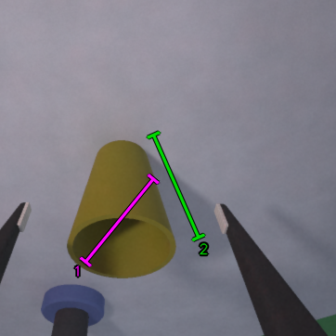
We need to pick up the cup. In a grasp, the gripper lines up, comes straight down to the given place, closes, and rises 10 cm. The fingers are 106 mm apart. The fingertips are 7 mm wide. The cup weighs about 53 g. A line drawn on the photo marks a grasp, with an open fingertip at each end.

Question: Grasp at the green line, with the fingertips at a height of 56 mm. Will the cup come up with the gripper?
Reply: No.
